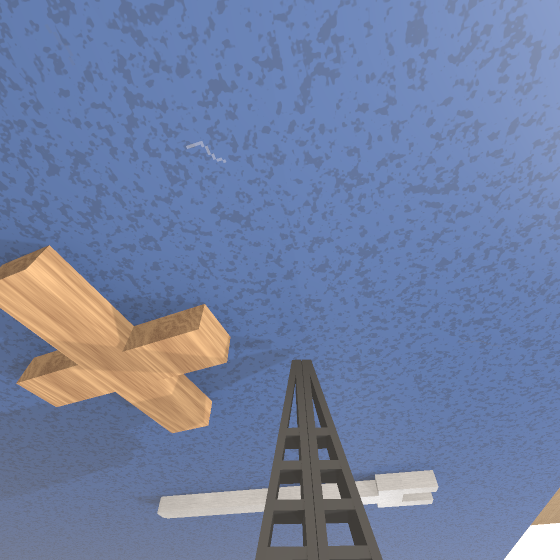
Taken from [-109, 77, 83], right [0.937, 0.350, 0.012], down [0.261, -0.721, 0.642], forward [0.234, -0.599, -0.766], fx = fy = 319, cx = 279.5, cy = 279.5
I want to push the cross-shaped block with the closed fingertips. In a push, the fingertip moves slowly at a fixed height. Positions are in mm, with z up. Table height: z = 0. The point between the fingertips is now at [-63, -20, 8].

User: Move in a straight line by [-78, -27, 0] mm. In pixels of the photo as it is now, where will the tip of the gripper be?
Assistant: [87, 363]

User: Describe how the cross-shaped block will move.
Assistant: It slides along with almost no turn.
